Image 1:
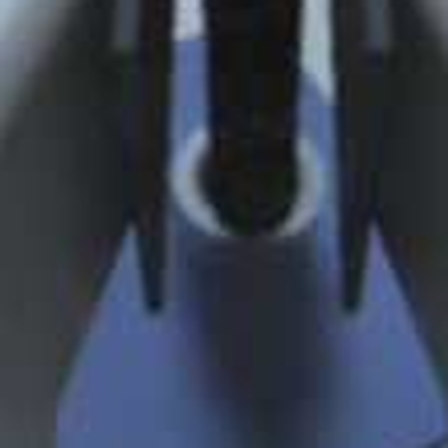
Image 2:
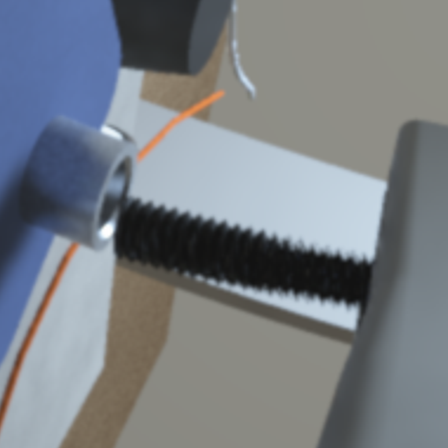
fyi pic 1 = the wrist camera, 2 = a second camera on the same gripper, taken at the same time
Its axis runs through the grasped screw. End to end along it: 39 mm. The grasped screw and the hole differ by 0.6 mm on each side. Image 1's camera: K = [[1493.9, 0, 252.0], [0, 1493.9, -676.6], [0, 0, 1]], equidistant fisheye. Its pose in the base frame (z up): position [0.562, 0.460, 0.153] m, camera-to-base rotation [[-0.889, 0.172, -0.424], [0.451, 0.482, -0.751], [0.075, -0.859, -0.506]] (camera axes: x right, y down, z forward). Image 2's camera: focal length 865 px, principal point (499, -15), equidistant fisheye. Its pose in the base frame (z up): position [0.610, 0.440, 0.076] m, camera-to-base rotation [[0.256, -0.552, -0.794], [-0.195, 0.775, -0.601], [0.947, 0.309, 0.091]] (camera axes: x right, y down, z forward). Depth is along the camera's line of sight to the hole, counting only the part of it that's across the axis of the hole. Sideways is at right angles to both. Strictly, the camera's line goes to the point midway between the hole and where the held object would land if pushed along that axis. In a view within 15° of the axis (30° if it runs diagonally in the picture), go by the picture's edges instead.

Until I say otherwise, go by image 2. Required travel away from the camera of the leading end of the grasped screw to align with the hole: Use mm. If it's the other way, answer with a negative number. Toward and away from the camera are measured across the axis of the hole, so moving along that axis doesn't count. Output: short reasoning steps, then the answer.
Image 2: leading end at (122, 226), hole at (115, 197)
Image 1: leading end at (252, 203), hole at (250, 177)
Let g be the gap along the axis, d the offset away from image 2's camera, and s the offset downward in image 2
s ≈ 2.3 mm
In image 2 it looks 1.4 mm out along the axis: 0.97 g + 0.25 d = 1.4
In image 1 it looks 0.4 mm across the axis (right is positive): 0.64 d + 0.77 s = 0.4
Solving: g = 2.0 mm, d = -2.1 mm
Final answer: 2.1
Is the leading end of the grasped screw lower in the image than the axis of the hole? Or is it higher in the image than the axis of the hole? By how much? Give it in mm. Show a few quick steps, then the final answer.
Leading end at (122, 226), hole at (115, 197)
Gap along the axis ≈ 2.0 mm
Pushed straight in, it lands at (102, 218)
Its miss has a component of 24.5 px down in the image
Scale that way ≈ 10.83 px/mm
Offset = 24.5 / 10.83 = 2.3 mm
Final answer: lower, 2.3 mm
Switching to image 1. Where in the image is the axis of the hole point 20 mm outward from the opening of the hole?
(275, 32)
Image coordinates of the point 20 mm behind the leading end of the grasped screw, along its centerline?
(252, 40)
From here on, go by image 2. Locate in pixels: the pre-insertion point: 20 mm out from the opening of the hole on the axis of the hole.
(320, 269)
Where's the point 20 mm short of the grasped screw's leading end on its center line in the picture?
(340, 279)
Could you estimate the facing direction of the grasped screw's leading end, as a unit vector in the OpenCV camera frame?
[-0.97, -0.22, -0.11]
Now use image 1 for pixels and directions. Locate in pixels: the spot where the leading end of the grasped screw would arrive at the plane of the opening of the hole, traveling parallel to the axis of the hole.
(250, 214)
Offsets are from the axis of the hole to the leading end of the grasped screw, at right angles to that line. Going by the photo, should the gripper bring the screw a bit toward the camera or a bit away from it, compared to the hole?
A bit away from the camera, 3.0 mm.
